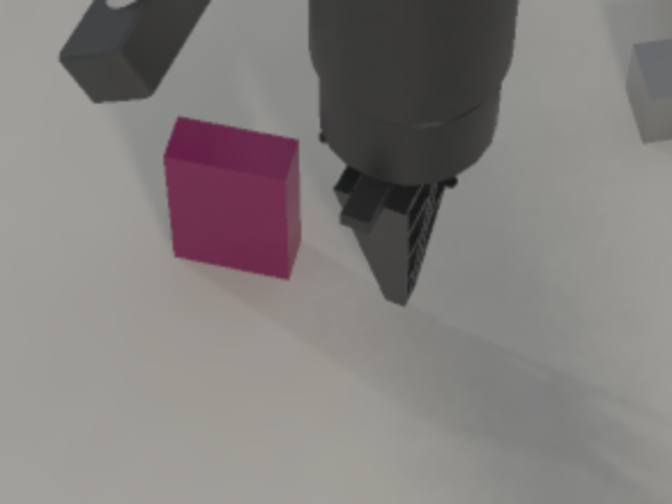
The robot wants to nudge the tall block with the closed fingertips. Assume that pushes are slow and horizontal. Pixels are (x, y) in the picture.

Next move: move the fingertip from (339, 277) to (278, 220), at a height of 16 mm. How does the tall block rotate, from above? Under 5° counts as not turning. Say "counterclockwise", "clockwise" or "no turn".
counterclockwise
